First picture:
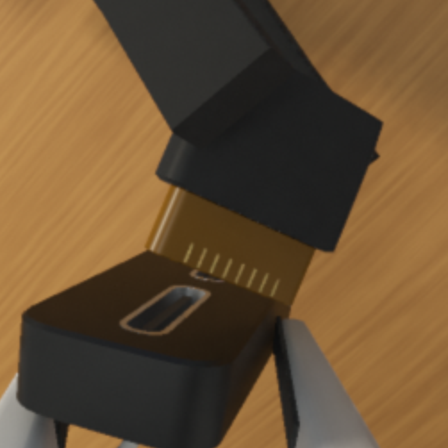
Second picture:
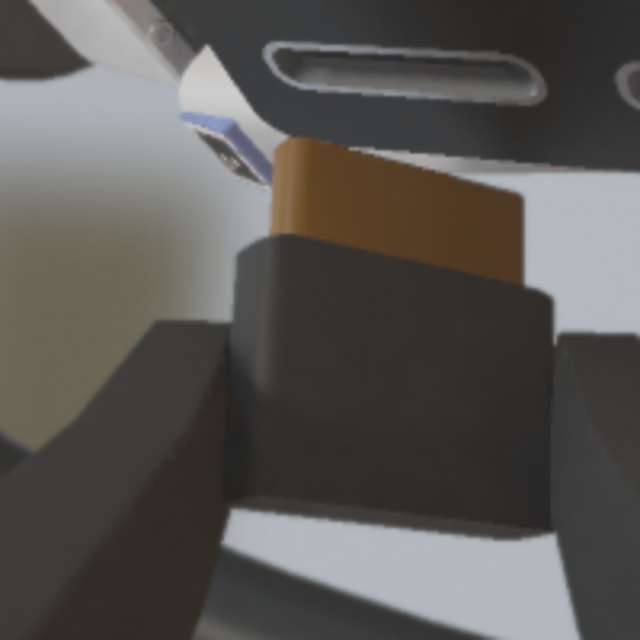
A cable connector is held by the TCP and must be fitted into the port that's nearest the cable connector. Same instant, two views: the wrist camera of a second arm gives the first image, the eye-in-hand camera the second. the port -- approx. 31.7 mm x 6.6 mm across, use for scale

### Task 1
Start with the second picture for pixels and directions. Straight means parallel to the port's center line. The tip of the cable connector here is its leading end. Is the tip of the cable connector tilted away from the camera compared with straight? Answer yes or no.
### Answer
no
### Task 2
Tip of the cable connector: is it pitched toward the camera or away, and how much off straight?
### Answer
Toward, 4°
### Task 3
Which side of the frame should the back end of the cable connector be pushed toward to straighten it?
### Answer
Left
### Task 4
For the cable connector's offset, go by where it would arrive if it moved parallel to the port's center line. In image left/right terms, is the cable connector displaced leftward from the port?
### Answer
No
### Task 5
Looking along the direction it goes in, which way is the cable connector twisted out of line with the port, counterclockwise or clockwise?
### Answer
It's twisted 52° clockwise out of line.
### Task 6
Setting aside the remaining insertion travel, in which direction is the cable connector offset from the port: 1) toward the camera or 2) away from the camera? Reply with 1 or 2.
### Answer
2
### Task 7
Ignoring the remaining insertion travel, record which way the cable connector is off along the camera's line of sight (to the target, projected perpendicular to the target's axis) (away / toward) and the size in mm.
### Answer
Away, 7.6 mm
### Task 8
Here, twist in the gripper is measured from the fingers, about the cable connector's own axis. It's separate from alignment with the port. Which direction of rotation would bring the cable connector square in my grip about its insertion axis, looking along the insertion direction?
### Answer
Counterclockwise
